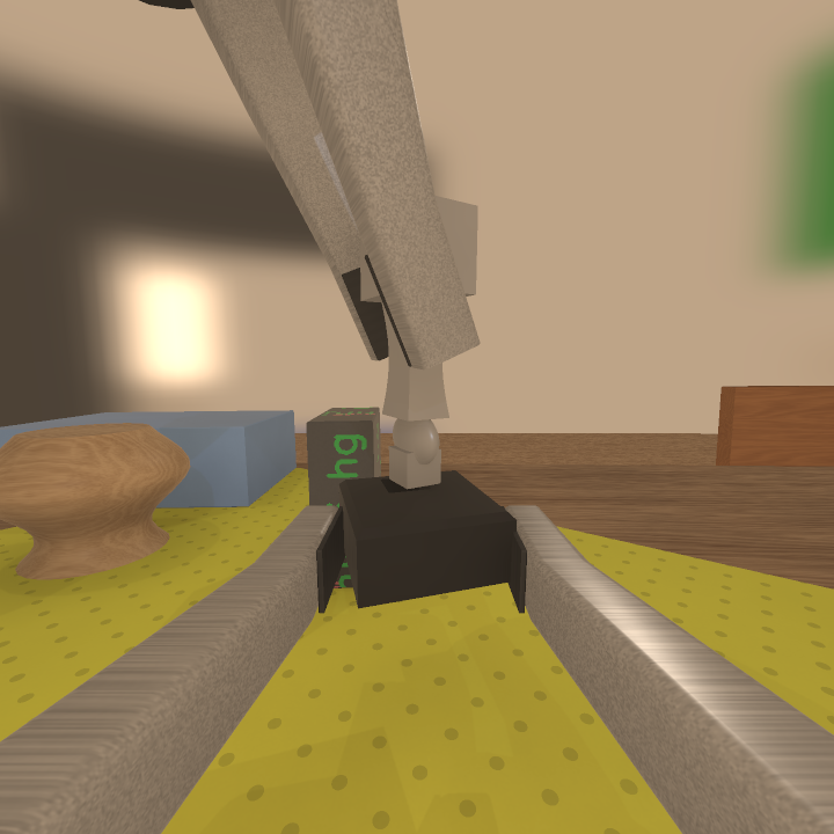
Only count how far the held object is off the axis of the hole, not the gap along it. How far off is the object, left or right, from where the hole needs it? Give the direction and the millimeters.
2.5 mm right

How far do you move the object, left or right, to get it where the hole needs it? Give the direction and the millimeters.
2.5 mm left
